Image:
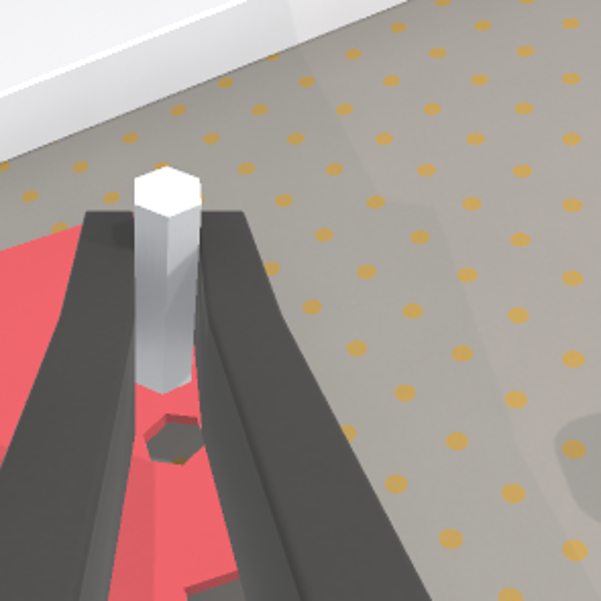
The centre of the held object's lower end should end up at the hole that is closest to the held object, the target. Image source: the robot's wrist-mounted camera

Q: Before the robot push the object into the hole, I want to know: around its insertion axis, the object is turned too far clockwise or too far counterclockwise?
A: Too far clockwise
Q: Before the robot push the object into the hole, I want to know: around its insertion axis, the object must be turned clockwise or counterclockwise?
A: Counterclockwise
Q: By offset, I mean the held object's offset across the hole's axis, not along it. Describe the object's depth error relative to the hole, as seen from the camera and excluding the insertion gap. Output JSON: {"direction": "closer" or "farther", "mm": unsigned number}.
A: {"direction": "closer", "mm": 3.4}
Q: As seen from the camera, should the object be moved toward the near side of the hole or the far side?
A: far
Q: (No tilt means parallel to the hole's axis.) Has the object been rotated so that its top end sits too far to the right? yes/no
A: yes
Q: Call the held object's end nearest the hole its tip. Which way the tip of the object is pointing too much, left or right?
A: It points too much to the left.
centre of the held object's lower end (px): [161, 368]
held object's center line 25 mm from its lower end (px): [166, 221]
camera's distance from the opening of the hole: 17.5 cm
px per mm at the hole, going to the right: 7.4
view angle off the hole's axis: 35.9 deg
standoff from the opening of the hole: 19.4 mm
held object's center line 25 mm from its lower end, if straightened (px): [120, 229]
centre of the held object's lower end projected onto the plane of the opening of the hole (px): [187, 456]
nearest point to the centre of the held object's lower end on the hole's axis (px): [147, 350]
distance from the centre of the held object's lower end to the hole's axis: 3.5 mm
